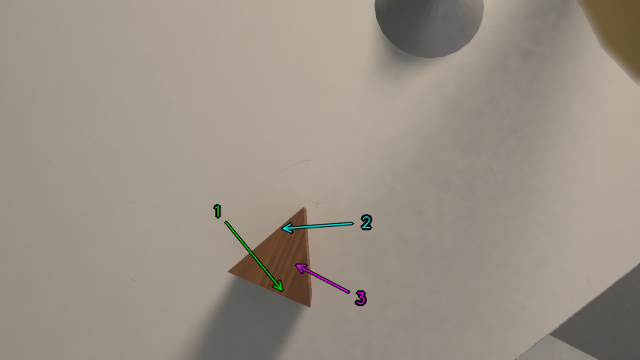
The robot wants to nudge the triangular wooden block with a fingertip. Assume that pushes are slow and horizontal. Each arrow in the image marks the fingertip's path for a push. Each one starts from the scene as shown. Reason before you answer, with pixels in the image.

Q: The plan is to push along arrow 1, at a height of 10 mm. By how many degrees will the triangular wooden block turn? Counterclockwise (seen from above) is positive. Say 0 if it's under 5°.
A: Center of mass: [283, 258]
Path: [226, 222] to [281, 289]
Looking along the push, its line passes 16 mm right of the center of mass.
Pushing on the right turns it counterclockwise.
Answer: 64

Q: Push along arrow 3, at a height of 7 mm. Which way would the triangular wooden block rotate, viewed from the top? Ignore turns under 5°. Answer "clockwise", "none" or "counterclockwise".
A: Center of mass: [283, 258]
Path: [348, 291] to [297, 265]
Looking along the push, its line passes 2 mm left of the center of mass.
The fingertip meets that side 31° from head-on, so it slides along it, and the force ends up left of the center of mass.
That turns it clockwise.
Answer: clockwise
